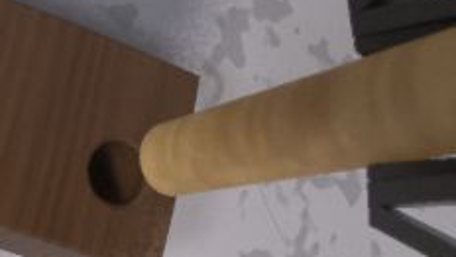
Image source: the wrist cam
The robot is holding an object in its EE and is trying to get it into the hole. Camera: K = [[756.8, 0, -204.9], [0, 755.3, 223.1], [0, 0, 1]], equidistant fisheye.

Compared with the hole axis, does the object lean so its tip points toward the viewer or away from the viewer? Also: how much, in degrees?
0°
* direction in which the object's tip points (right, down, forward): [-0.05, 0.04, 1.00]
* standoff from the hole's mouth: 20 mm
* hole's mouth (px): (119, 172)
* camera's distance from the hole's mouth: 12.6 cm

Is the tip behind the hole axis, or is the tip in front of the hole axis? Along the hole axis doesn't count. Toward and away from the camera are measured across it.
in front

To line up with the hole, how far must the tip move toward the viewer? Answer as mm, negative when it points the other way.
-2
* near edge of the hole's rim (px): (91, 178)
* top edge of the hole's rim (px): (112, 140)
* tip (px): (171, 159)
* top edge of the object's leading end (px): (162, 123)
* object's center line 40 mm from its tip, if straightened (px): (376, 110)
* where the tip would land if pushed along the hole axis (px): (108, 173)
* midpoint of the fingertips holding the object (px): (370, 113)
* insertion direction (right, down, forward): [-0.05, 0.04, 1.00]
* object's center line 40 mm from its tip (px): (376, 110)
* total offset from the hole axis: 2 mm
